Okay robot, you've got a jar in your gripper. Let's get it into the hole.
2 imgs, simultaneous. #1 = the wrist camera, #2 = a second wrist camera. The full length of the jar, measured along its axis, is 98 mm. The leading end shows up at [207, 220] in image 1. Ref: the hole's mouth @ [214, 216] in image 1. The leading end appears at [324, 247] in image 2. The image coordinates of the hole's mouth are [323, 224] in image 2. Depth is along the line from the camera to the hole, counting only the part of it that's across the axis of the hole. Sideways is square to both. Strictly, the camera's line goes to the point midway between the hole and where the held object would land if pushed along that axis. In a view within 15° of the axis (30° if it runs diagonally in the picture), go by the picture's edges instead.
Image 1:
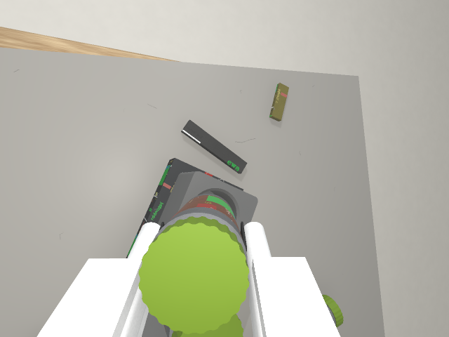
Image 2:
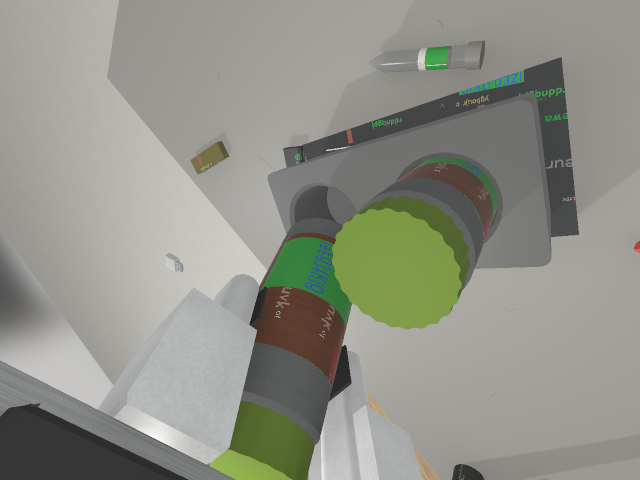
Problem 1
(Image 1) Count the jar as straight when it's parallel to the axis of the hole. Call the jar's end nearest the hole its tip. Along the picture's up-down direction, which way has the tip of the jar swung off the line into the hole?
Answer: Upward
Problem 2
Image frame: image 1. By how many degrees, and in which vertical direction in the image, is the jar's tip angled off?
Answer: 11° up
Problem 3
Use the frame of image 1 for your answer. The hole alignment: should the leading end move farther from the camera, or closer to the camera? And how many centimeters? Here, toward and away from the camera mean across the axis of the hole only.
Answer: Farther, 0.87 cm
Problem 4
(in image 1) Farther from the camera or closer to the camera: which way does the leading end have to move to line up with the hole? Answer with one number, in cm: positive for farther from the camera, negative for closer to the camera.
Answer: 0.87
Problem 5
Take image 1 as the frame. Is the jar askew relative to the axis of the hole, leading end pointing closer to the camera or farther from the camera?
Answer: Farther
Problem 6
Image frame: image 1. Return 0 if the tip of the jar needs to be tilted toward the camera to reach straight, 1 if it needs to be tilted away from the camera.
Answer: 0
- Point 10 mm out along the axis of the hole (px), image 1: [219, 217]
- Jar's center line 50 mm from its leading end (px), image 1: [203, 238]
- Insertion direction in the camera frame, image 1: [-0.39, 0.04, 0.92]
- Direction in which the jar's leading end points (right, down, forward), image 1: [-0.02, 0.01, 1.00]
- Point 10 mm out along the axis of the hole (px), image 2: [313, 231]
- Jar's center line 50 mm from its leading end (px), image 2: [293, 330]
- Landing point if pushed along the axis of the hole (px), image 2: [335, 238]
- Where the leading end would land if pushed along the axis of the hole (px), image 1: [202, 217]
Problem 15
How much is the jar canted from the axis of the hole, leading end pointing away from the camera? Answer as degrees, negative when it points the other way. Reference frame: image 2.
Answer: 2
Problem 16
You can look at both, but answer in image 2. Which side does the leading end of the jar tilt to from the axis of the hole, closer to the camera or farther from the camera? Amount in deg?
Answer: Farther, 2°
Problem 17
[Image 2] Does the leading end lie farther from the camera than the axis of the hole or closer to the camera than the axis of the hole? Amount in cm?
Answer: Closer, 0.08 cm
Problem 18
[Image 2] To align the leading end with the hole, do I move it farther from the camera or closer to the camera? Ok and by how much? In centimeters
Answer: Farther, 0.08 cm
